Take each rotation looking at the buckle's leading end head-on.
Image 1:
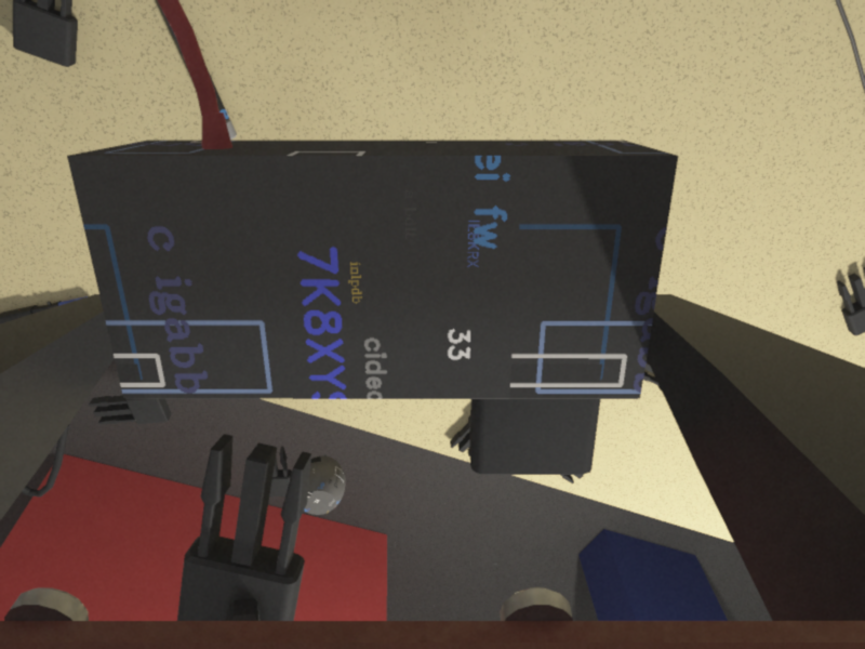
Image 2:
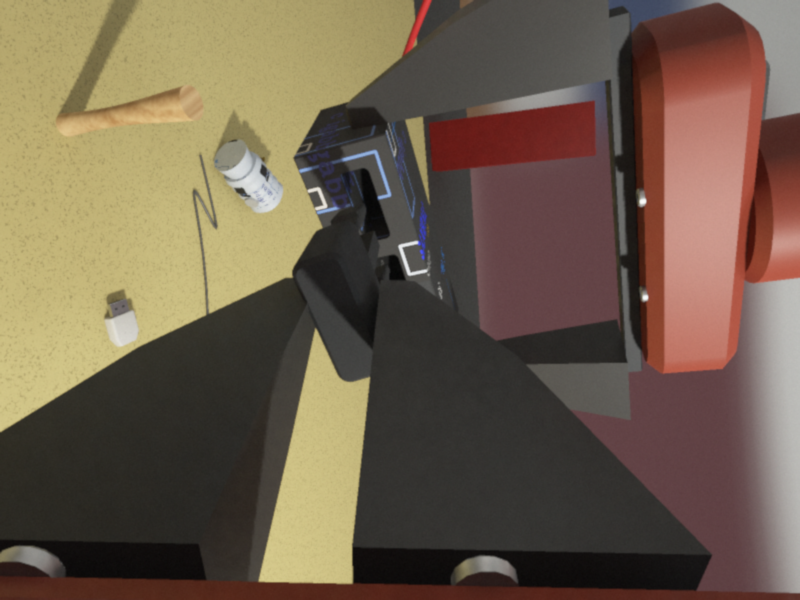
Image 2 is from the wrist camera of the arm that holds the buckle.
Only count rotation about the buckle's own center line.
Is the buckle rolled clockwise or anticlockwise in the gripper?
Clockwise
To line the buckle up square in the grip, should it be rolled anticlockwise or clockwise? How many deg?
Anticlockwise, 21.1°
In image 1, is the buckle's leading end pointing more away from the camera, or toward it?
Toward
